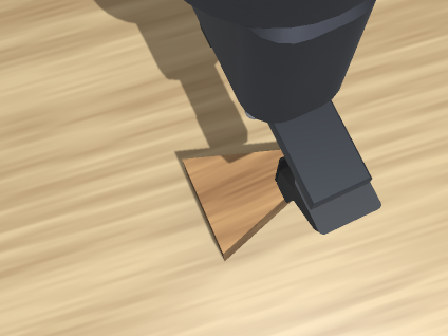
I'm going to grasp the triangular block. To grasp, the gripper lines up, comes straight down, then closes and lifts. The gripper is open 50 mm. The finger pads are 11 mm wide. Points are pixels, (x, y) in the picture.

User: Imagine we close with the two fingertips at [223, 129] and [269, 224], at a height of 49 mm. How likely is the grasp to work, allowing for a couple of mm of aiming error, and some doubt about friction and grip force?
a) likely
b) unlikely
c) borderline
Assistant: b
